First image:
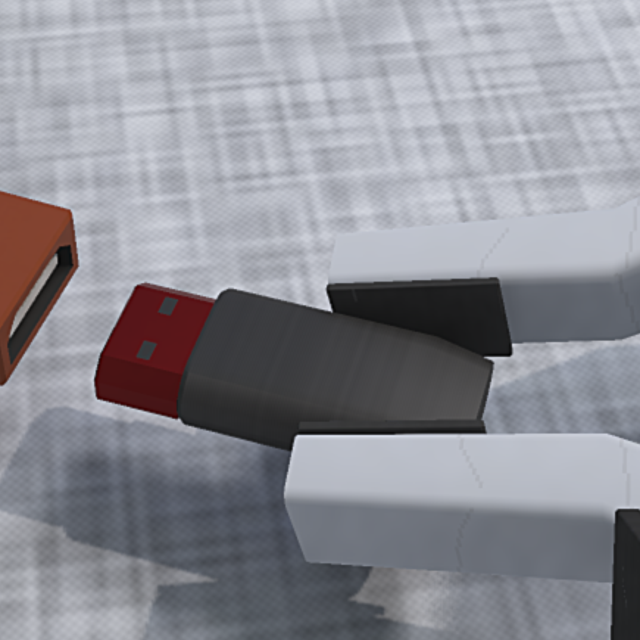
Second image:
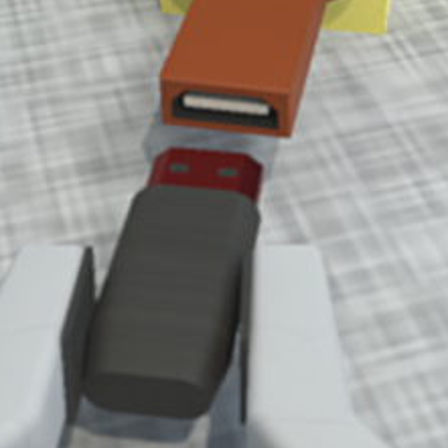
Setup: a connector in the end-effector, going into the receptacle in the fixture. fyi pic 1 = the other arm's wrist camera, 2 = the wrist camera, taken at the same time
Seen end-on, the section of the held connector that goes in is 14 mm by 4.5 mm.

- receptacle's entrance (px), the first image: (40, 297)
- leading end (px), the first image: (118, 333)
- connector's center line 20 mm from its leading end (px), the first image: (307, 379)
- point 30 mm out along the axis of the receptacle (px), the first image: (318, 375)
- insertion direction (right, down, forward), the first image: [-0.94, -0.25, 0.24]
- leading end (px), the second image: (209, 161)
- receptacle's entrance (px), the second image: (224, 109)
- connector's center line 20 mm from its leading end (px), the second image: (178, 274)
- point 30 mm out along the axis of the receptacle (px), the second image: (167, 269)
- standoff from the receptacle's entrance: 8.6 mm
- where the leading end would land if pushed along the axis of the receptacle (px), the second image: (224, 120)
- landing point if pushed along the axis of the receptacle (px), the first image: (42, 311)

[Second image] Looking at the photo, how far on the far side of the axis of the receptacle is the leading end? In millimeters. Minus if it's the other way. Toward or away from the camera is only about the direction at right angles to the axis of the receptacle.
+2.0

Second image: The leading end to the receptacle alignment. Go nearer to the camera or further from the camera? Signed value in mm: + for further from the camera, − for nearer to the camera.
-2.0

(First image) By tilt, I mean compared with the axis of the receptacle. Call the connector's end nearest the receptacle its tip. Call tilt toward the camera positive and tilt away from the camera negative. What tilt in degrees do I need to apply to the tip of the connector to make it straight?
-1.7°

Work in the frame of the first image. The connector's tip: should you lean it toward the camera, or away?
away
